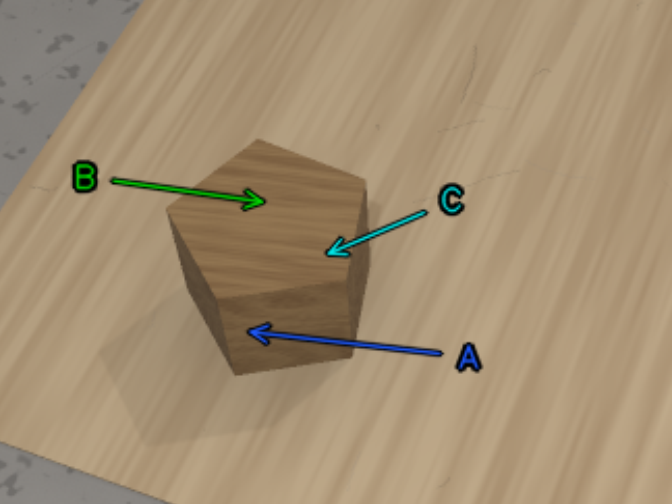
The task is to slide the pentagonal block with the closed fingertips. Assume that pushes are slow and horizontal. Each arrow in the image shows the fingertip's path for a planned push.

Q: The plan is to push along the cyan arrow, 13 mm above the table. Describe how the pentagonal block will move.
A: It slides along with almost no turn.
